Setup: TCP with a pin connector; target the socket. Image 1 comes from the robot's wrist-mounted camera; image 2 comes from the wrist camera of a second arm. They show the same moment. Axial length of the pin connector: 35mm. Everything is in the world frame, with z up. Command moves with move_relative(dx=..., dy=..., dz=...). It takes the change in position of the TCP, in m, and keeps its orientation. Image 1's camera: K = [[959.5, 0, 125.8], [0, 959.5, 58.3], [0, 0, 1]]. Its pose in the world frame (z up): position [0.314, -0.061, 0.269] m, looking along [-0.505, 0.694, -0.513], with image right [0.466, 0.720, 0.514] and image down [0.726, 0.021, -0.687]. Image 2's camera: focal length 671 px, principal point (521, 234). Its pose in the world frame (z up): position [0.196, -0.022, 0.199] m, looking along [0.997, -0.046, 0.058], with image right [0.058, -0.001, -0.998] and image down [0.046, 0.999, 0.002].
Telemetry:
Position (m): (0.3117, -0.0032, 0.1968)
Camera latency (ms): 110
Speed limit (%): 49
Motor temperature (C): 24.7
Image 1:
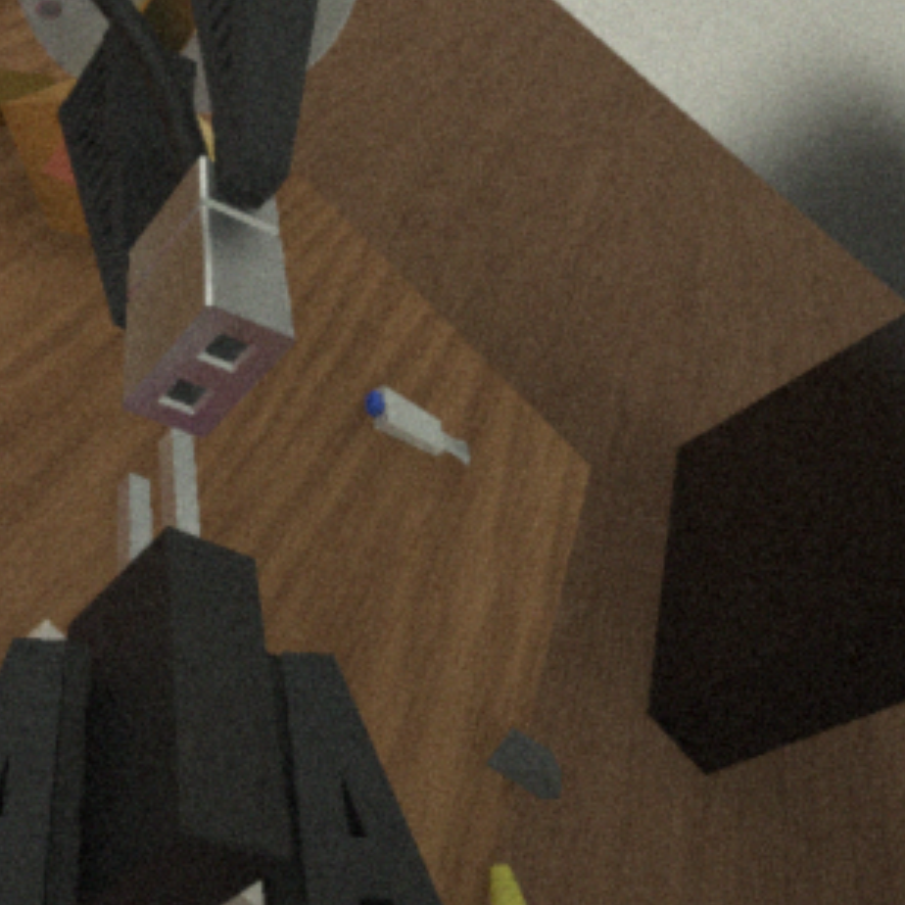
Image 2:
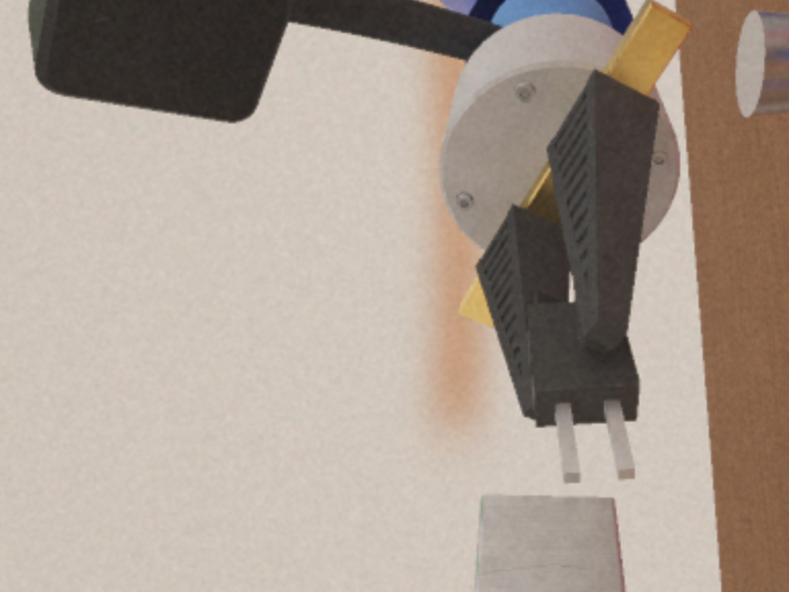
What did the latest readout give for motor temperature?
24.7 C
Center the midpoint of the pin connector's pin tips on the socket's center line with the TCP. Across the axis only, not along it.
move_relative(dx=0.0005, dy=0.0012, dz=0.0078)
